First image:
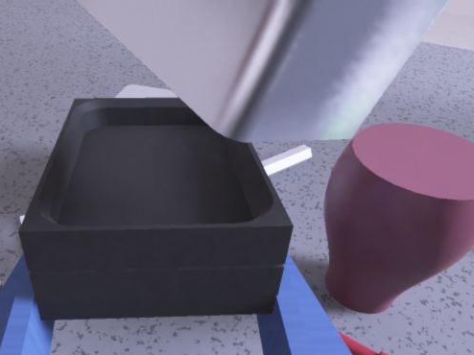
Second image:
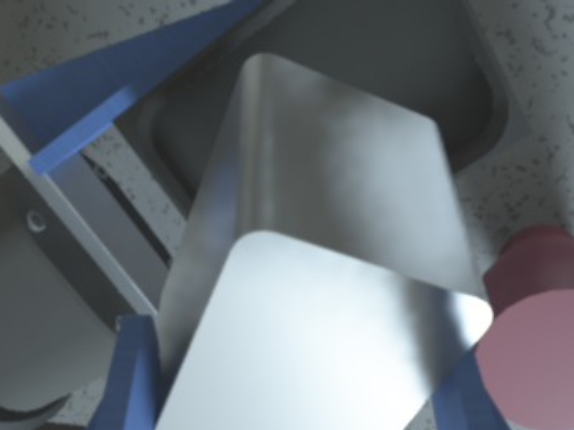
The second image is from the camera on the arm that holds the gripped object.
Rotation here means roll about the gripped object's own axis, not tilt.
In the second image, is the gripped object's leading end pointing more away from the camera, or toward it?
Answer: away
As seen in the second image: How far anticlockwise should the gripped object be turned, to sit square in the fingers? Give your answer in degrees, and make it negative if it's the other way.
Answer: 23
